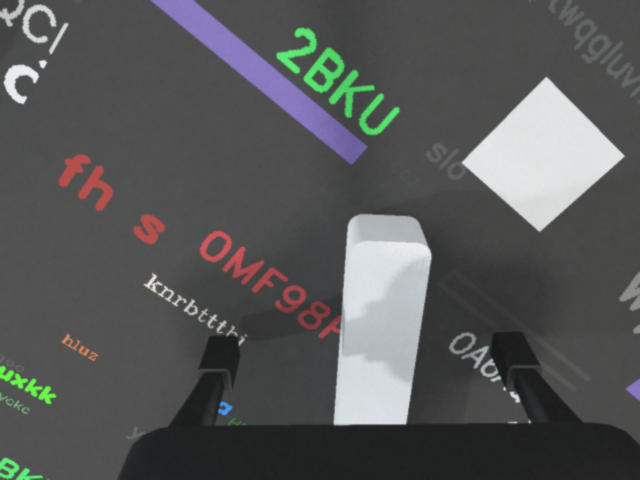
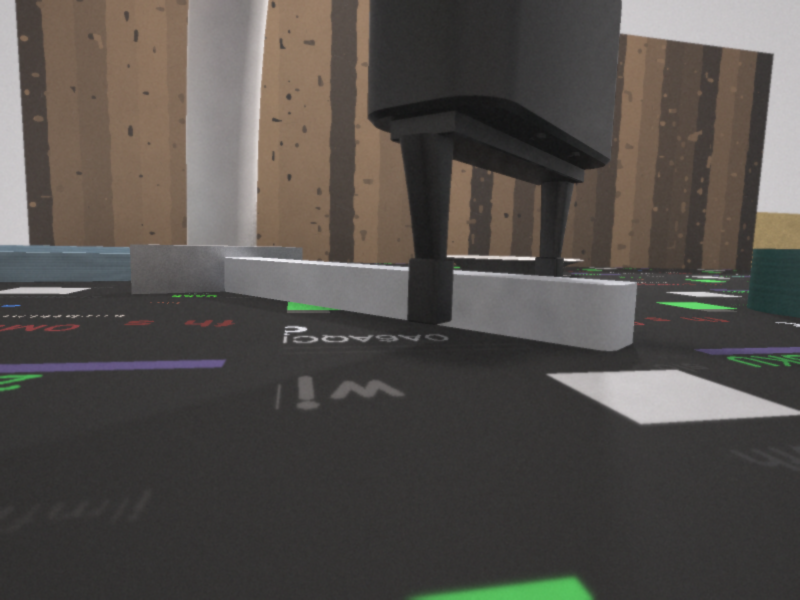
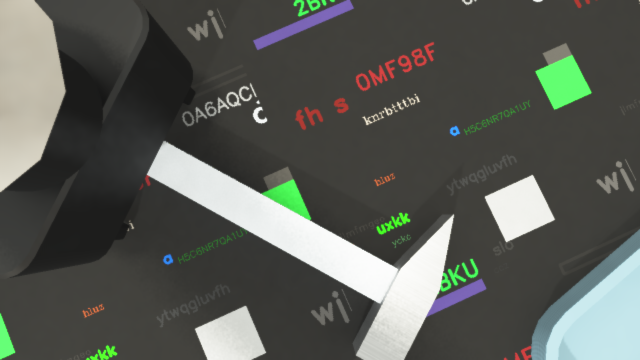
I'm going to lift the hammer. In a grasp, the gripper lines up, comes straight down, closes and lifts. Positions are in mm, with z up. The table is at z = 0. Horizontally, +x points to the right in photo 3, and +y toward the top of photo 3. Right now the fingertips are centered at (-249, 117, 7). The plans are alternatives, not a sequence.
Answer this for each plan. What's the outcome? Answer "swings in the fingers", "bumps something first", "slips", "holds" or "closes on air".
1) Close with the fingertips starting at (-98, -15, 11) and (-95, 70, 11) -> holds
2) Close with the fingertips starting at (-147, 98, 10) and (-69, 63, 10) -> bumps something first
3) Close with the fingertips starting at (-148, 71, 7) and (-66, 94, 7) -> bumps something first
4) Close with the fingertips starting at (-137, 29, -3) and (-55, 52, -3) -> bumps something first
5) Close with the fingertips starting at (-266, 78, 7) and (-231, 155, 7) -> swings in the fingers
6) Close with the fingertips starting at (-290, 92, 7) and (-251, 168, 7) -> swings in the fingers
